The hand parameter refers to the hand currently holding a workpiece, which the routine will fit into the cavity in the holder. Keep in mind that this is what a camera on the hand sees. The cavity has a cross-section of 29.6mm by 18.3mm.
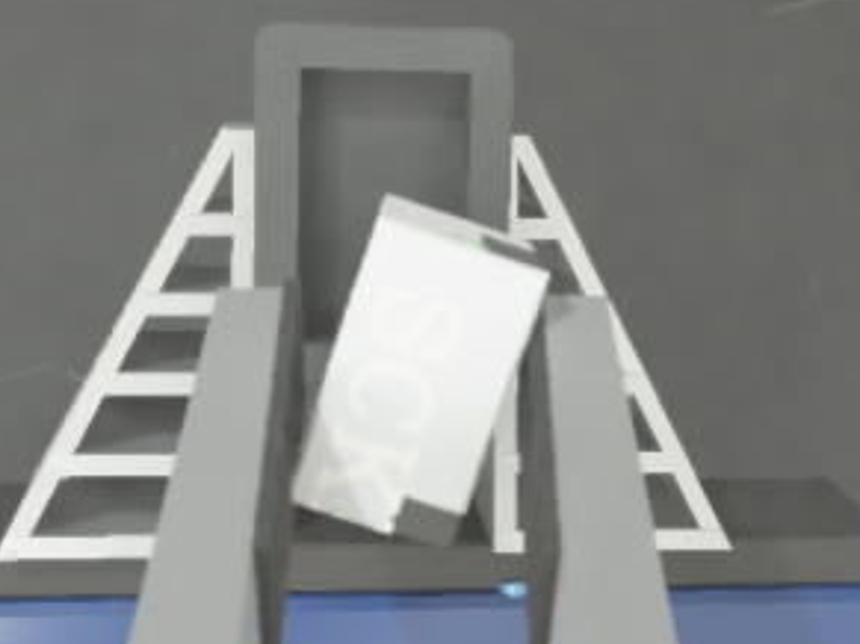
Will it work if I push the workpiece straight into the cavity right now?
No. Swing the workpiece's back end 5° right, pivoting on its leading end. Turn it 18° counterclockwise, as seen from its back end. Move the workpiece 3 mm left and 14 mm up in the image. Then slide it straight in.
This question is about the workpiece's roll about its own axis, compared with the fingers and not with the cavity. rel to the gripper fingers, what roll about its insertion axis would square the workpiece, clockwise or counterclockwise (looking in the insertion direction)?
counterclockwise
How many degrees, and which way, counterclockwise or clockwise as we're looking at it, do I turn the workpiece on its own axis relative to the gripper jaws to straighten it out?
18 degrees counterclockwise
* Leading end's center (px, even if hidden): x=416, y=337
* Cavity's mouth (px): x=383, y=208
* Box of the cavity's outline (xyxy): [296, 67, 471, 344]
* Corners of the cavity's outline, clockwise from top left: x=299, y=67, x=471, y=72, x=464, y=344, x=296, y=343
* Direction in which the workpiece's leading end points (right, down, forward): [-0.04, -0.13, 0.99]
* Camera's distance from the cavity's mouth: 16.9 cm
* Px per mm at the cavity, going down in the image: 9.3
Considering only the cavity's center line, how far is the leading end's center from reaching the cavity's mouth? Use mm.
Can't tell exactly when looking along the axis: about 0 to 15 mm. A side view would help.
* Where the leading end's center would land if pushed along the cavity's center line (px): x=414, y=332
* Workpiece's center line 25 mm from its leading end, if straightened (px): x=441, y=383
